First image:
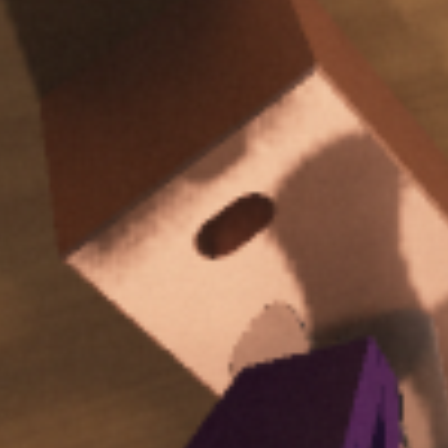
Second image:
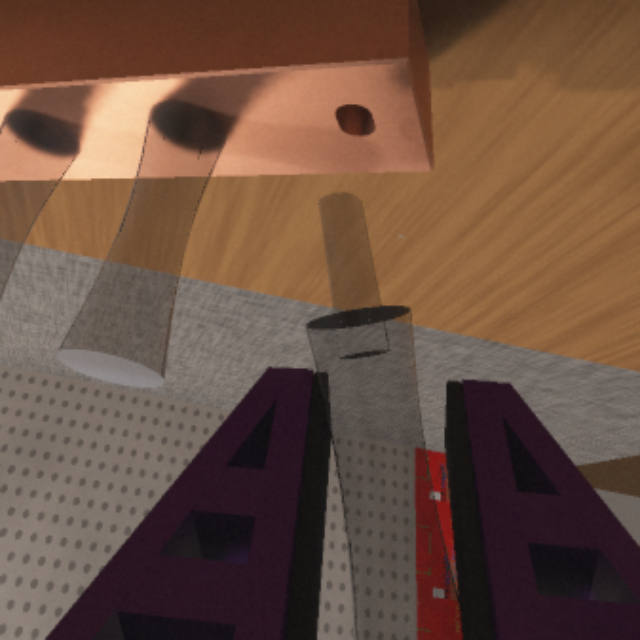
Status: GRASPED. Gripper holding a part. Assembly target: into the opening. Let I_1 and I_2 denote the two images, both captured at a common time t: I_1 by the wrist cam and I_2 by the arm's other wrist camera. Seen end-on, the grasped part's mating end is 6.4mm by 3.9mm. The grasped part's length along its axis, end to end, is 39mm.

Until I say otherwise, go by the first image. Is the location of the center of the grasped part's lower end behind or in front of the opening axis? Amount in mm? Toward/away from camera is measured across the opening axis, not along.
Behind, 1 mm
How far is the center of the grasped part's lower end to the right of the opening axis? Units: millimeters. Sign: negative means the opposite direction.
0
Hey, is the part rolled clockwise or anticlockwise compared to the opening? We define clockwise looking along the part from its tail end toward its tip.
Anticlockwise
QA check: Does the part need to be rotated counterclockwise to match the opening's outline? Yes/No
No
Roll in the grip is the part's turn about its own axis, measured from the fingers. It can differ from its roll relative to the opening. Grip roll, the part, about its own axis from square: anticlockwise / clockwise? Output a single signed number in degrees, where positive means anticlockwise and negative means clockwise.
22
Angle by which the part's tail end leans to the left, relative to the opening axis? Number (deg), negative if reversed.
-7
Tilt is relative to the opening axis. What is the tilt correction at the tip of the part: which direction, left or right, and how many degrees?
Right, 7°
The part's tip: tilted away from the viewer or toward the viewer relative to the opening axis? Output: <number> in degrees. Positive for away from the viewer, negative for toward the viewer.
16
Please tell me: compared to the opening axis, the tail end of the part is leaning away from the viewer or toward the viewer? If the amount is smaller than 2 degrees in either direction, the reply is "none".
Toward
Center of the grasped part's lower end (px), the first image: (263, 342)
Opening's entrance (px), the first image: (234, 225)
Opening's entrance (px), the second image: (355, 120)
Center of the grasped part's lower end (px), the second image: (340, 200)
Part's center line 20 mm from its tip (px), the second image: (377, 431)
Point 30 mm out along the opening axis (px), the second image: (334, 423)
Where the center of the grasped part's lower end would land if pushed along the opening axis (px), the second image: (346, 118)
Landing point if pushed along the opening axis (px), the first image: (234, 237)
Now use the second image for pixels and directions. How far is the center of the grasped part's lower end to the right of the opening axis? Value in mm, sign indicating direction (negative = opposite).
-1
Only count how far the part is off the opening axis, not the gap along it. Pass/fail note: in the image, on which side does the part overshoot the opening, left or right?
Left
